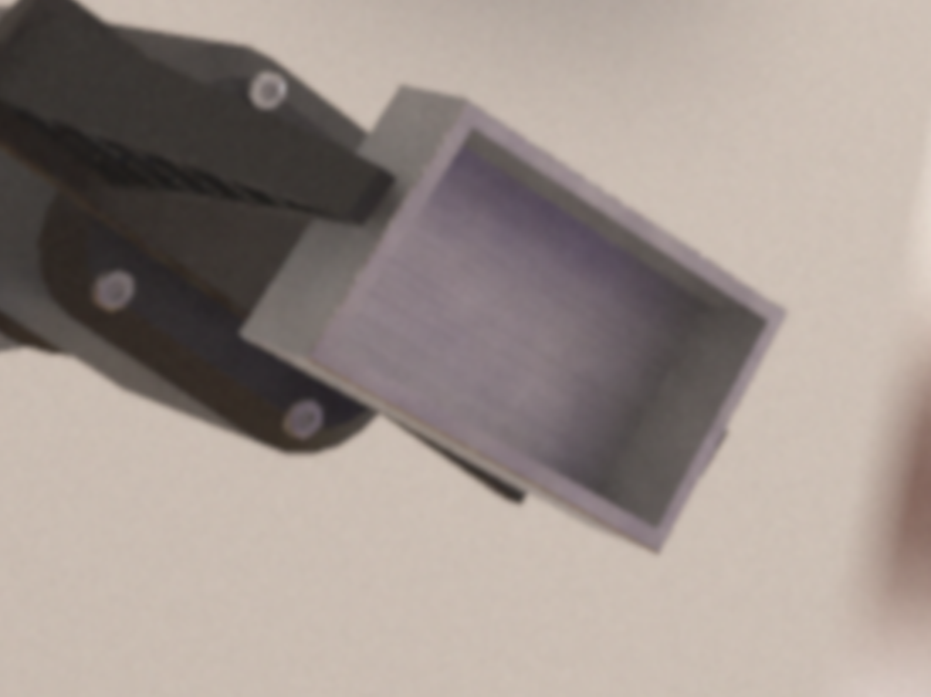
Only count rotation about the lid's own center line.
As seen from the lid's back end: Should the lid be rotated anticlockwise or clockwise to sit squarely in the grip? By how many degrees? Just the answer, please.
anticlockwise, 5°
